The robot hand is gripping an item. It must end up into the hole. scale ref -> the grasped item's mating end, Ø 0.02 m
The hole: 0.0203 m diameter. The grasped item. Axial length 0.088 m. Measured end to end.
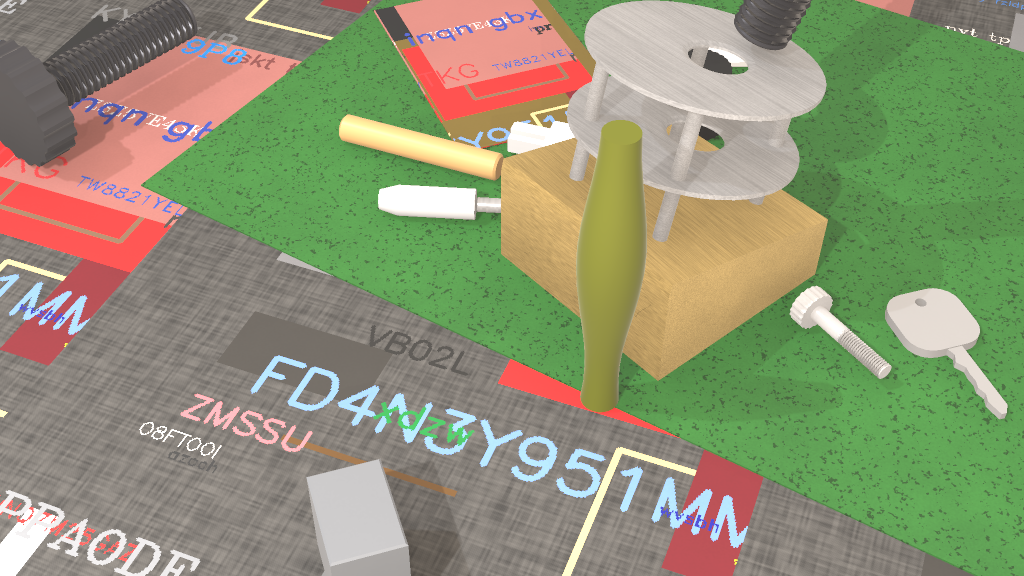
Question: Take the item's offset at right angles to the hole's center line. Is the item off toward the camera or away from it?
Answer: away
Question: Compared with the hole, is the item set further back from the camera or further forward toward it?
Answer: Further back
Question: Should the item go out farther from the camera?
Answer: No
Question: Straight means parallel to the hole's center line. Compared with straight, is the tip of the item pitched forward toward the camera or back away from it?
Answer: The tip is pitched back away from the camera.
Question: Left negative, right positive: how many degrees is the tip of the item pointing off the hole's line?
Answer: -10.7°
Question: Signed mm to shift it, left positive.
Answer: 10.3 mm
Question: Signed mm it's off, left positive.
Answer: -10.3 mm
